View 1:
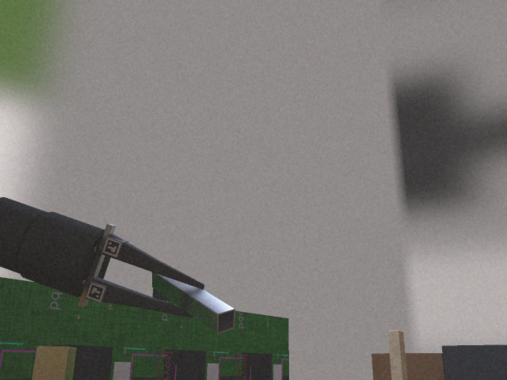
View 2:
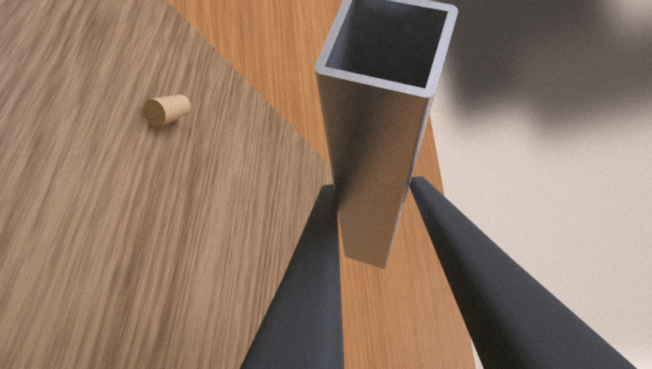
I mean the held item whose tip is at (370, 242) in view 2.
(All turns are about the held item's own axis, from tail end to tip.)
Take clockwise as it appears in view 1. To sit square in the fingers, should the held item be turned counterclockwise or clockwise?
clockwise
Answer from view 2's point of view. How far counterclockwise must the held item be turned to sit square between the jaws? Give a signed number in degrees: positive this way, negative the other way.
22
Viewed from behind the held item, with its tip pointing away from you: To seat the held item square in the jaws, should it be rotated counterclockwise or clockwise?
counterclockwise
